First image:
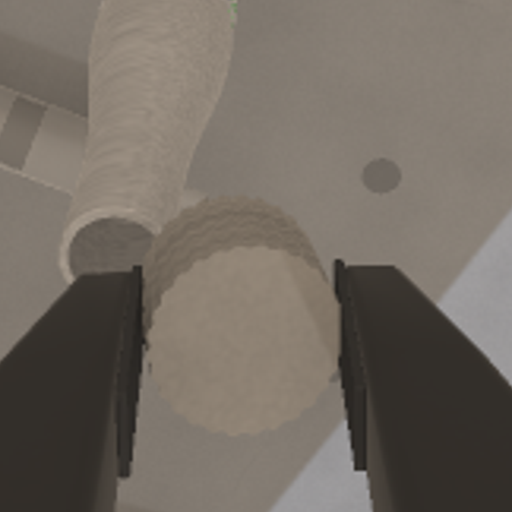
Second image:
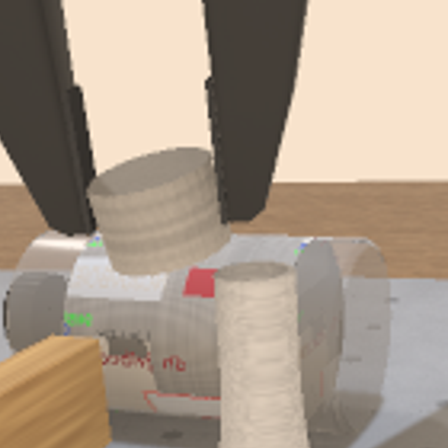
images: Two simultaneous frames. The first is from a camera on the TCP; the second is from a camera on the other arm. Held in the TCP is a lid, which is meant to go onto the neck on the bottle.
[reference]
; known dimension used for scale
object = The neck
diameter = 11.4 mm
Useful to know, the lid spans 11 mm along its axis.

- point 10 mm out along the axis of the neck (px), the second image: (250, 196)
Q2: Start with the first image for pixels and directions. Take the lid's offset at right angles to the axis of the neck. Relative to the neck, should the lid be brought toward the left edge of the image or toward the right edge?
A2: It should be brought toward the left edge.
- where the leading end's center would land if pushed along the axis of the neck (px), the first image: (230, 261)
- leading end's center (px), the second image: (171, 249)
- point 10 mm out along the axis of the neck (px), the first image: (100, 324)
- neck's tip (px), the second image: (254, 270)
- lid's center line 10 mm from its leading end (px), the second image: (150, 179)
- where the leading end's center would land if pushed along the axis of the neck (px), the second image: (173, 272)
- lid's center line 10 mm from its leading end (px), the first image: (244, 334)
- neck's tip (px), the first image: (115, 259)
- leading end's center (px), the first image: (229, 281)
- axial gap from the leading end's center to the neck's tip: 3.3 mm
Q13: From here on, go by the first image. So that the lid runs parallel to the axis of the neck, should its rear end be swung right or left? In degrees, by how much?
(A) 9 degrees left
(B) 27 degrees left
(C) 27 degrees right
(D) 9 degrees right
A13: A
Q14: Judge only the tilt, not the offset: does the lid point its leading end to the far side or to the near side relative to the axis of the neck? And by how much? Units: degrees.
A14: 10 degrees to the far side
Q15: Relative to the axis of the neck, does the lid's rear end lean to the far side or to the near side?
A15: near side
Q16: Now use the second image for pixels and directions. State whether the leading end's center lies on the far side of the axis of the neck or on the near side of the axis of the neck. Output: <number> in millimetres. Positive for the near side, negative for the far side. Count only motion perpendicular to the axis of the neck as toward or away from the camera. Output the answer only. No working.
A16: -1.8
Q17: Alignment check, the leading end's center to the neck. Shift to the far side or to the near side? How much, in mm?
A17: 1.8 mm to the near side
